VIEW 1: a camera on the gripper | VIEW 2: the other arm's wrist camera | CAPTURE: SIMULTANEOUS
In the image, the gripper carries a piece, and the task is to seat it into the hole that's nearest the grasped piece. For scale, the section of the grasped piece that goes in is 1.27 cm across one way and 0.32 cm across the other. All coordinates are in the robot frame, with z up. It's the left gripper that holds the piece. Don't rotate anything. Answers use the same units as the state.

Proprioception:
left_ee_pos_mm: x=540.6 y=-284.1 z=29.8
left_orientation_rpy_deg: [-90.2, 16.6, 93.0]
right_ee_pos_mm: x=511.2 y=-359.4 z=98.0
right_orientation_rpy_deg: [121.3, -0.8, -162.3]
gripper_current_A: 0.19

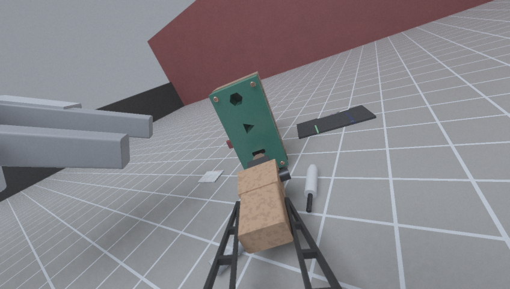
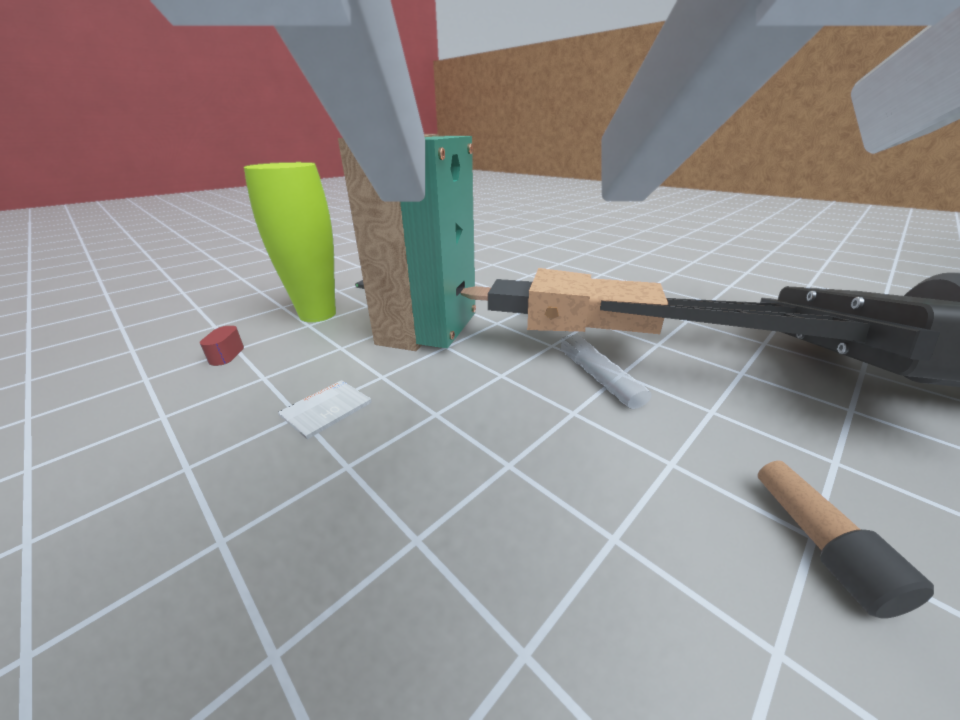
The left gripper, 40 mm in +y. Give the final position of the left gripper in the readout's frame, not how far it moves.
x=540.6 y=-244.1 z=29.8
